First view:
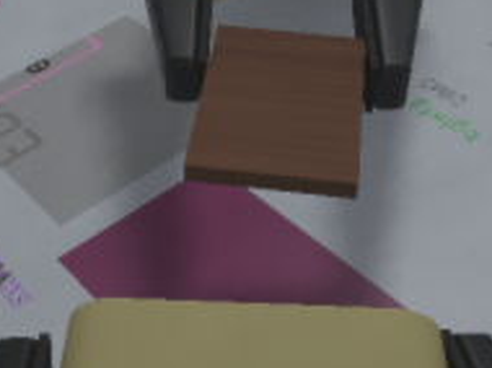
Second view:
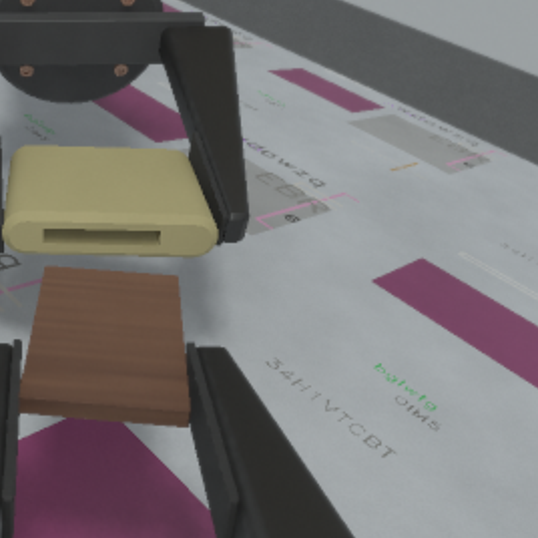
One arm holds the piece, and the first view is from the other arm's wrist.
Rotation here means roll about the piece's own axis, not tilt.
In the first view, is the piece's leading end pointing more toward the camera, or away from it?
Toward
